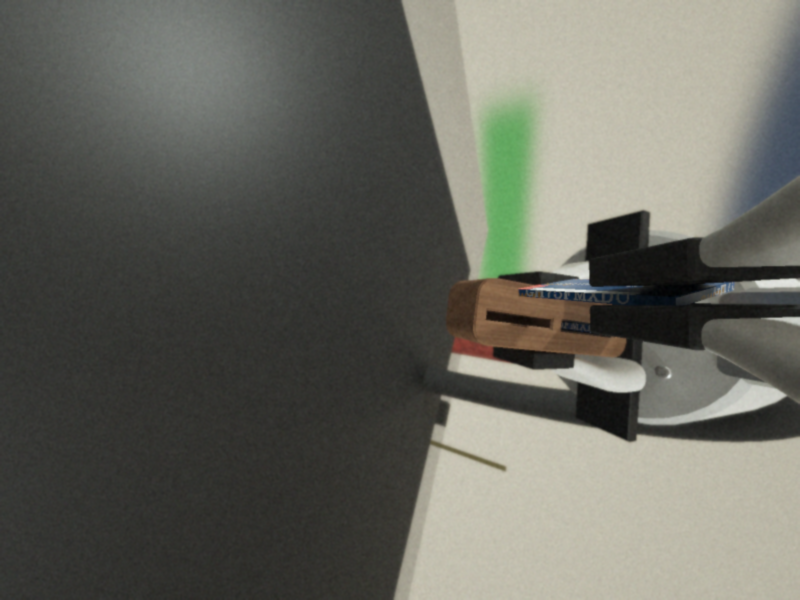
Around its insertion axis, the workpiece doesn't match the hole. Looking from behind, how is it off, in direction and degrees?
Counter-clockwise by 16°
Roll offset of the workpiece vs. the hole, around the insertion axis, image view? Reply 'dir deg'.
ccw 16
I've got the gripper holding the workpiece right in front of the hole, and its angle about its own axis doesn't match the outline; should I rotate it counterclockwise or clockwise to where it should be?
Rotate it 16° clockwise.
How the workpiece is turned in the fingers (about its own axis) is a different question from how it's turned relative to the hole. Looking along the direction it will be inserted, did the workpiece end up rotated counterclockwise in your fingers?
Yes
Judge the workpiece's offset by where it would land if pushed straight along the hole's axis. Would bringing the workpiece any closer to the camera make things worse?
No
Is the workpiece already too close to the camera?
No
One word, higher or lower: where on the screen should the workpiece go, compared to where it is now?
lower
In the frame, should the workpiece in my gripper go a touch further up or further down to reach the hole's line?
down
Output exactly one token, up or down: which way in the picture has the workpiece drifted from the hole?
up
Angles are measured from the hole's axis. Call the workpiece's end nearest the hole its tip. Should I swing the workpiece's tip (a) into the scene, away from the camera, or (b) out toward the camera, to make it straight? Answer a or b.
a
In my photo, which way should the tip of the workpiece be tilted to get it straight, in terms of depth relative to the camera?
Away from the camera
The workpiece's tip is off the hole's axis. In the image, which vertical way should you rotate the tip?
Down
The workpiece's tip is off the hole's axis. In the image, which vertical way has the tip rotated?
Up
